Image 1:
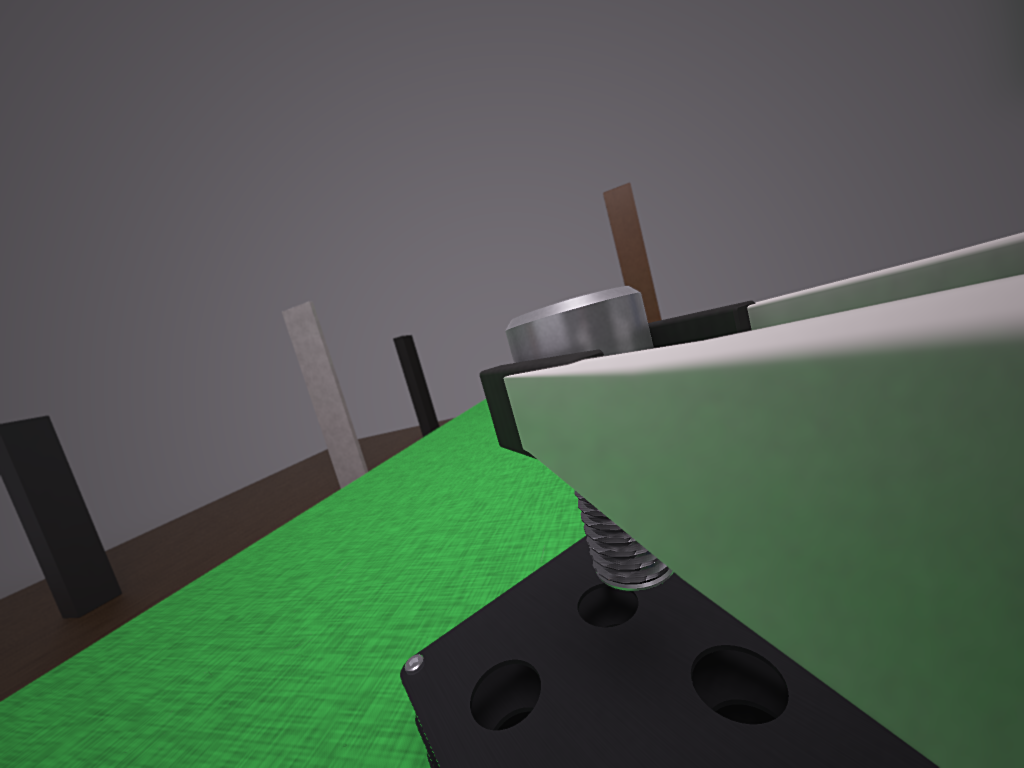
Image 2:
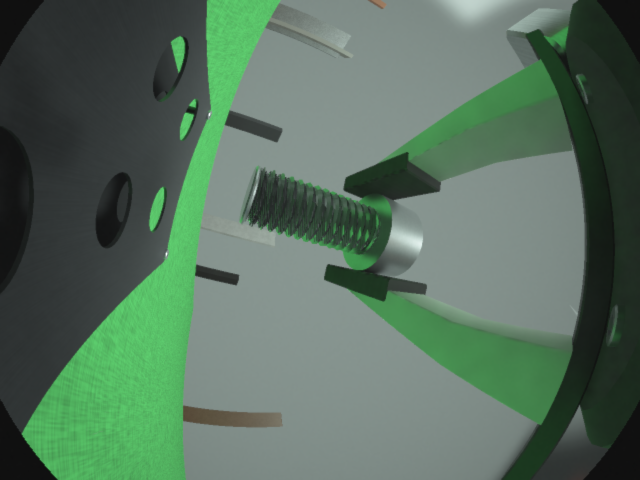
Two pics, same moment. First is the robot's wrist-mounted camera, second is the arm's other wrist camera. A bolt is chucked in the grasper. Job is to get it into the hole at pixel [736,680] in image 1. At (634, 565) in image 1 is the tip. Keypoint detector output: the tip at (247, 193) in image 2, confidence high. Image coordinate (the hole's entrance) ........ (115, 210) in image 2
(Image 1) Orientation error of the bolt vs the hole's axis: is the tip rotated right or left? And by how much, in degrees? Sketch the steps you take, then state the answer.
Tip at (634, 565)
50 mm back along its center line: (584, 368)
If it were straight, that would be at (584, 368)
The difference has a component of 0.0 px right
At about 4.39 px/mm, that's 0.0 / 4.39 = 0.0 mm
Its tail end leans asin(0.0 / 50) = 0° that way
So: 0°
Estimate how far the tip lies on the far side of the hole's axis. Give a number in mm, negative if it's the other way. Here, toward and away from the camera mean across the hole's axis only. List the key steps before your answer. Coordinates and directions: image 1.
Image 1: tip at (634, 565), hole at (736, 680)
Image 2: tip at (247, 193), hole at (115, 210)
Let g be the gap along the axis, d the offset away from image 1's camera, and s the offset to the right in image 1
s ≈ -17.2 mm
In image 1 it looks 20.9 mm out along the axis: 0.69 g + 0.72 d + 0.07 s = 20.9
In image 2 it looks -16.4 mm across the axis (down is positive): 0.65 d + 0.76 s = -16.4
Solving: g = 37.4 mm, d = -5.1 mm
So: -5.1
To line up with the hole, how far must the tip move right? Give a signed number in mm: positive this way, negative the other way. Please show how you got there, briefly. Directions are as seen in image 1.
Tip at (634, 565), hole at (736, 680)
Gap along the axis ≈ 37.4 mm
Pushed straight in, it lands at (668, 698)
Its miss has a component of 72.8 px left
Scale that way ≈ 4.23 px/mm
Offset = 72.8 / 4.23 = 17.2 mm
So: +17.2
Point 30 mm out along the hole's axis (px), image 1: (712, 573)
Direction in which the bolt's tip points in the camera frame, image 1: [0.26, 0.96, 0.10]
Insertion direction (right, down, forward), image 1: [0.26, 0.96, 0.10]
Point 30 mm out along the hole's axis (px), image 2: (209, 238)
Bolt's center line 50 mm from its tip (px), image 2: (372, 233)
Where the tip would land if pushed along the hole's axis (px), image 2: (141, 163)
